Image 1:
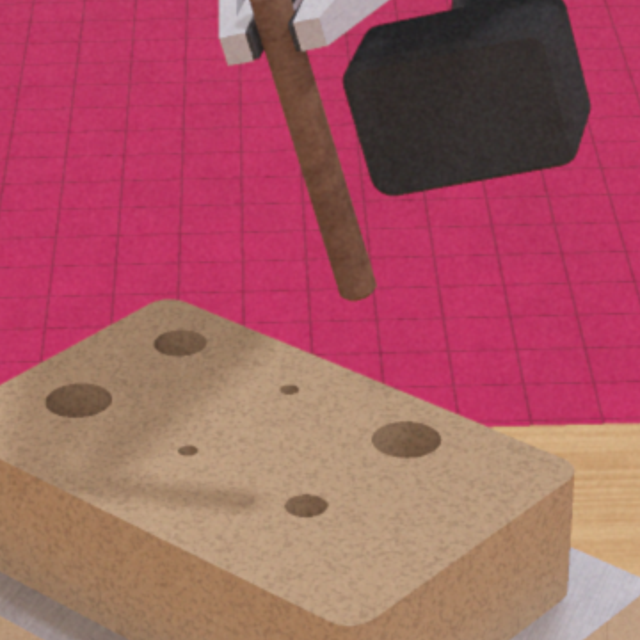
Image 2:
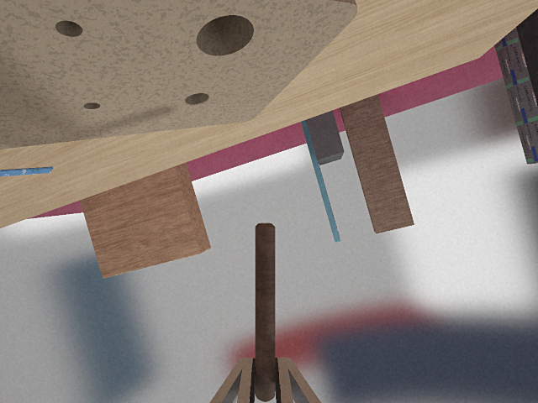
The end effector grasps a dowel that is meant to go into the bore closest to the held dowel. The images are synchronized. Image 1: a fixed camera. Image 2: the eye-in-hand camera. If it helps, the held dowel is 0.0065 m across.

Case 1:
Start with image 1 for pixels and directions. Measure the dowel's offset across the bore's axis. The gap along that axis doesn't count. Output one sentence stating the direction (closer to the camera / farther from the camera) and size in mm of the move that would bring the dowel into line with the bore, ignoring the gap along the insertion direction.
Move it 2.3 mm farther from the camera.

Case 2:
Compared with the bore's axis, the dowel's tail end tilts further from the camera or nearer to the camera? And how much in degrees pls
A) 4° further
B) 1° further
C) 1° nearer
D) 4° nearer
A

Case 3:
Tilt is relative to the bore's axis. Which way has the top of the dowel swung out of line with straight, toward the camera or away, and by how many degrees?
Away from the camera, 4°

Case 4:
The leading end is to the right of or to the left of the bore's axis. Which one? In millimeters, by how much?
right, 9.6 mm

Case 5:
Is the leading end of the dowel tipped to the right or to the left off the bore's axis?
right

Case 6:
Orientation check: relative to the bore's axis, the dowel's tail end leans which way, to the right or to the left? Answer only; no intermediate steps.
left
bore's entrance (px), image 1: (306, 504)
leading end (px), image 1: (359, 294)
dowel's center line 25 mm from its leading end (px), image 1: (319, 162)
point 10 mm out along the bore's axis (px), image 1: (305, 458)
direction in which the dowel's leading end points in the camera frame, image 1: [0.30, 0.84, 0.45]
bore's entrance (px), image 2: (197, 99)
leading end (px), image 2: (265, 223)
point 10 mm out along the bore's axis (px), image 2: (205, 129)
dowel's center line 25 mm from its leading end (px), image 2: (265, 300)
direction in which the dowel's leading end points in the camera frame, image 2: [0.00, -1.00, 0.00]
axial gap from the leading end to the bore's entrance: 44.2 mm
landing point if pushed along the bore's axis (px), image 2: (226, 91)
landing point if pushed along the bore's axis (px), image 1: (359, 511)
